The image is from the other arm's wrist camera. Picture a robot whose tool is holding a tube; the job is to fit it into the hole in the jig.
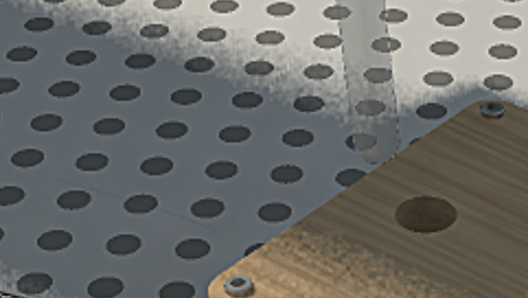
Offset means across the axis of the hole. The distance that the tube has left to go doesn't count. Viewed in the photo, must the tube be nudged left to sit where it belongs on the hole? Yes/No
No
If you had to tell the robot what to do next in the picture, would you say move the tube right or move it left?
I'd say move it right.
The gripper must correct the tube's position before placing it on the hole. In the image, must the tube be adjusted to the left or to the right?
To the right
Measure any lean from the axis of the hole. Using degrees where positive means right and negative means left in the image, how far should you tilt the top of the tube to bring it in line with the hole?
5°
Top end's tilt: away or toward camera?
away
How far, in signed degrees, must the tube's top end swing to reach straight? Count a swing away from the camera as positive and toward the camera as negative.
-6°
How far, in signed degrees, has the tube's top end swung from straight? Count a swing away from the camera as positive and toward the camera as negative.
+6°
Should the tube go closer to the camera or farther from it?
Farther
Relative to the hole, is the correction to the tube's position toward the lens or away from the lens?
Away from the lens
